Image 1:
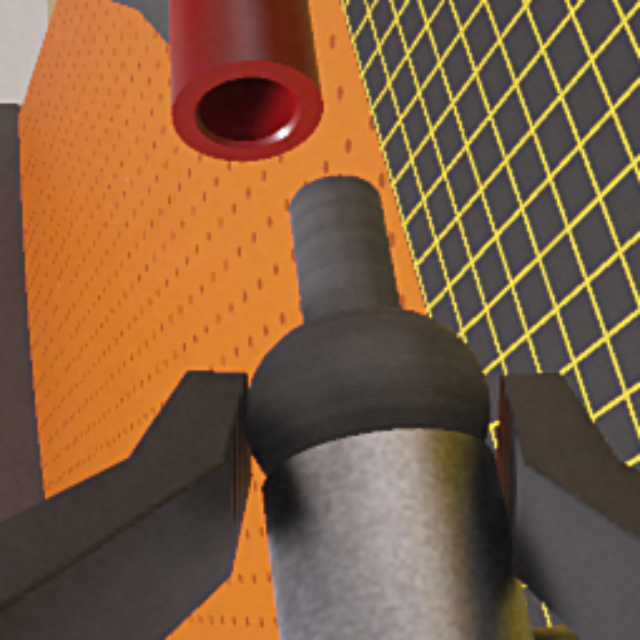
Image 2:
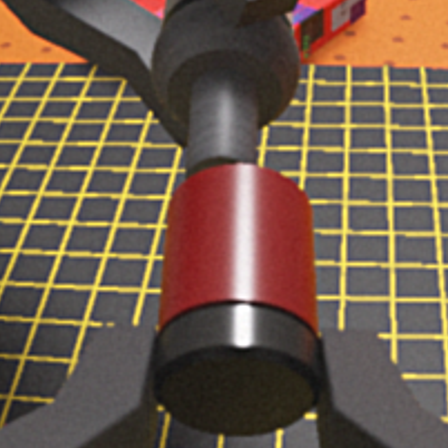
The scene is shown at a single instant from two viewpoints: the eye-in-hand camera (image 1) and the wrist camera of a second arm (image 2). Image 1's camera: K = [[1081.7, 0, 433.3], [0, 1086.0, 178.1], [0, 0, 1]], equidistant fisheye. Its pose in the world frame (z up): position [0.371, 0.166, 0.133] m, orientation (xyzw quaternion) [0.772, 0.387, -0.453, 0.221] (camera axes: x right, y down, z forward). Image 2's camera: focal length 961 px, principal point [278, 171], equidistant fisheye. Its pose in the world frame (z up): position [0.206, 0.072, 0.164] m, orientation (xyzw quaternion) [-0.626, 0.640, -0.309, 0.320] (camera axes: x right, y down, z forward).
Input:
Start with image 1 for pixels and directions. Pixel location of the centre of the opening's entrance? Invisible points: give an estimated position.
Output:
[247, 113]
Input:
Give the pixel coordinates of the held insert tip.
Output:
[334, 201]
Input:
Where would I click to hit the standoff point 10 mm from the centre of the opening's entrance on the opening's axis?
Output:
[254, 184]
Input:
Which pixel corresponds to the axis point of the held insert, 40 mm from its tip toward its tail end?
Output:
[393, 567]
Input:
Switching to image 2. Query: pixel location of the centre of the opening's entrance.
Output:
[239, 216]
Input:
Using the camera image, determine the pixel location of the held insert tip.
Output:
[220, 181]
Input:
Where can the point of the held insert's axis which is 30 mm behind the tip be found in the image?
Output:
[226, 46]
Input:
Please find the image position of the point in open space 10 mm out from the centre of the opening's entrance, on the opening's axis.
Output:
[241, 158]
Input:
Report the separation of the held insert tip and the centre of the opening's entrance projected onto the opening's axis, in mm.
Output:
13.7 mm
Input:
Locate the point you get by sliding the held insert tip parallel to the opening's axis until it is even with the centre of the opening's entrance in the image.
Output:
[217, 258]
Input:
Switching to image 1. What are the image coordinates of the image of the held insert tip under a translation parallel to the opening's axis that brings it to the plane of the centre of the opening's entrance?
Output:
[320, 105]
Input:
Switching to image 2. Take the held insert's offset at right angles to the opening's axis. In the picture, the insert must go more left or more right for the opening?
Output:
More right
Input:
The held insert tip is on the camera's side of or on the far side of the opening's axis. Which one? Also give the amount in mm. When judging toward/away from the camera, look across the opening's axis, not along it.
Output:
Far side, 8.0 mm
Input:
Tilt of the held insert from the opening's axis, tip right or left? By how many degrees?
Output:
0.0°
